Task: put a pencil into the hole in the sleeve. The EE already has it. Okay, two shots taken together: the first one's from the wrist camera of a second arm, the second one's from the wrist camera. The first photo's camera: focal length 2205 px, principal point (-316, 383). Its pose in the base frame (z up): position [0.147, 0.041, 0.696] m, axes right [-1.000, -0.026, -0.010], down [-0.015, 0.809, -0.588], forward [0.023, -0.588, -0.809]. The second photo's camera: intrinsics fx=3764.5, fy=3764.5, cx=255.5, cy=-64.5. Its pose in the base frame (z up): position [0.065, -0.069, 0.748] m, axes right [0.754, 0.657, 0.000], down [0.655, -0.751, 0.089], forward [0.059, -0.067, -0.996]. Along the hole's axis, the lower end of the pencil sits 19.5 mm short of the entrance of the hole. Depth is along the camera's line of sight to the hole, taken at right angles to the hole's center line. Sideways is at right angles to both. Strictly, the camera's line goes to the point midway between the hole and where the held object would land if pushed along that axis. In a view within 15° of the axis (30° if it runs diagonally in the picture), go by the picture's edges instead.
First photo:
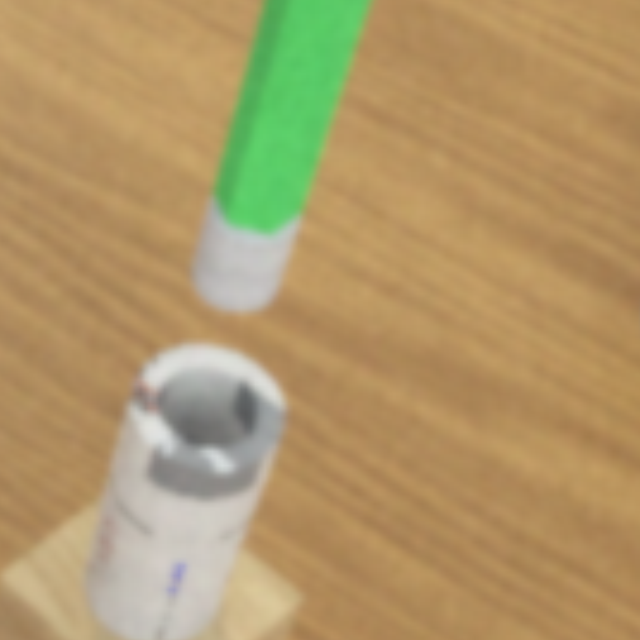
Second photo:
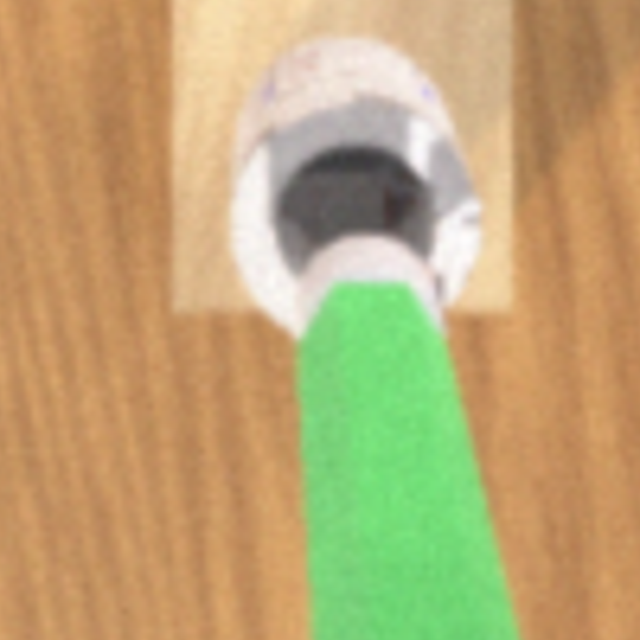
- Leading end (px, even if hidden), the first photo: (232, 284)
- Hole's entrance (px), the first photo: (207, 406)
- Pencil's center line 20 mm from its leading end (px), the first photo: (273, 147)
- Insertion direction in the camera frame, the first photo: [0.01, 0.59, 0.81]
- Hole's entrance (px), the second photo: (356, 225)
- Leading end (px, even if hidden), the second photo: (365, 303)
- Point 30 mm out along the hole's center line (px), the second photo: (369, 312)
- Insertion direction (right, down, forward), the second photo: [0.00, -0.09, 1.00]
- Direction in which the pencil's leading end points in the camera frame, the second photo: [0.00, -0.10, 1.00]
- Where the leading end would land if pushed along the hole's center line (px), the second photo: (356, 247)
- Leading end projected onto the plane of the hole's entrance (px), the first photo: (197, 398)
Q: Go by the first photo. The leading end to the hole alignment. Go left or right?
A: Right
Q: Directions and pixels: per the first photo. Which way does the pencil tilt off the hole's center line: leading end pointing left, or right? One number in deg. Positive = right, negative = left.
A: 0.3
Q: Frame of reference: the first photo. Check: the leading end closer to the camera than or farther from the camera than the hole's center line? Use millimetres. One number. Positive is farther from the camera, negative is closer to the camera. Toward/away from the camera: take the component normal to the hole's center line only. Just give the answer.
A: 0.7
